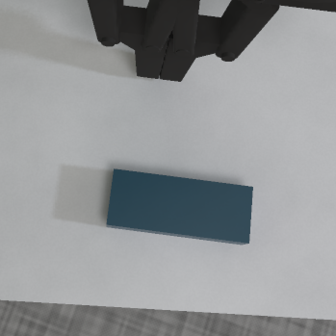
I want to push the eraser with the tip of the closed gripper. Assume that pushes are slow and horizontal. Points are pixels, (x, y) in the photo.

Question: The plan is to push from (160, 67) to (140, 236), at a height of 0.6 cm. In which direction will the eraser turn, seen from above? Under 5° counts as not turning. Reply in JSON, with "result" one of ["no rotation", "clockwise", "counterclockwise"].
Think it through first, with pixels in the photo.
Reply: In the photo, it goes mostly down.
The center of mass is at (178, 207).
The push's line passes left of the center of mass.
Pushing down, left of the center of mass, turns it counterclockwise.
Answer: {"result": "counterclockwise"}
